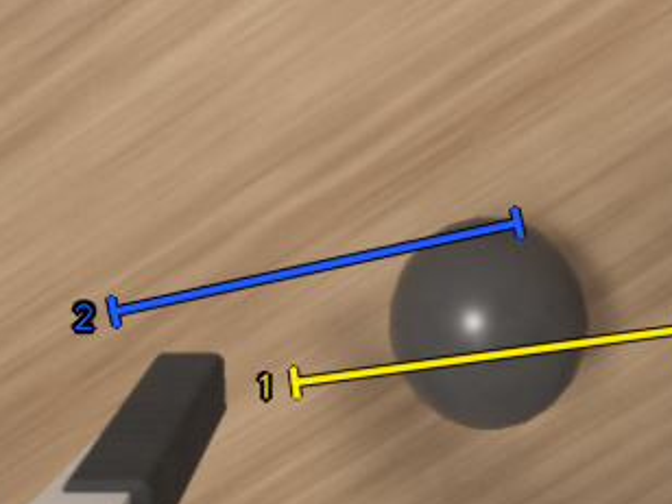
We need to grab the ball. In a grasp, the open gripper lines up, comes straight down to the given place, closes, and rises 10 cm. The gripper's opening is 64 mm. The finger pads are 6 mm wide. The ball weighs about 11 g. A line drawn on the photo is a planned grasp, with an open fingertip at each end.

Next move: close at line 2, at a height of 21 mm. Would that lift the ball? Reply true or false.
false
